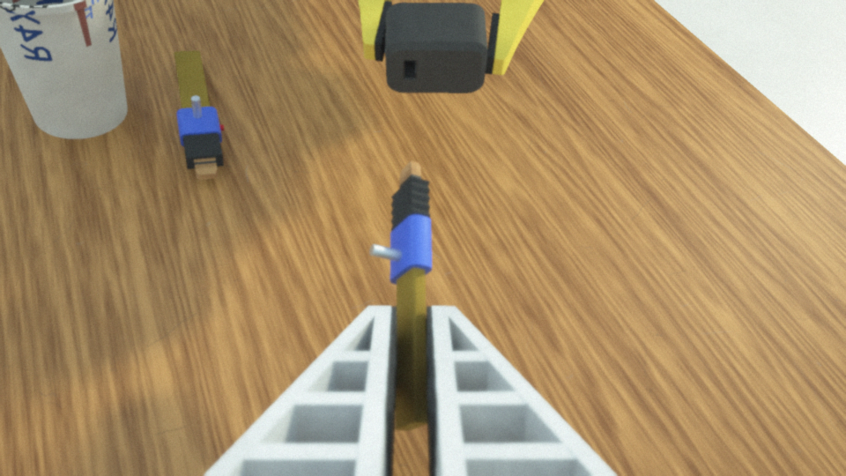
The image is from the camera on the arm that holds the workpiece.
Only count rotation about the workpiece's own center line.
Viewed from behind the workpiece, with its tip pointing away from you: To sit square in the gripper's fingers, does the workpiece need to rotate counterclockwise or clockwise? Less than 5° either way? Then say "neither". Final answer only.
counterclockwise
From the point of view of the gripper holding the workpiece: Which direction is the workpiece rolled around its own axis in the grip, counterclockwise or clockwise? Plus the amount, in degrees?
clockwise, 28°
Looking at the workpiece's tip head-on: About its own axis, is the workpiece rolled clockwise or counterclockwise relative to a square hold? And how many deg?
counterclockwise, 28°
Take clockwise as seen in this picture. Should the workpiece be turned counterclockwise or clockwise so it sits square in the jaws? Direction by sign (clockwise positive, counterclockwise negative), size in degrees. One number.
-28
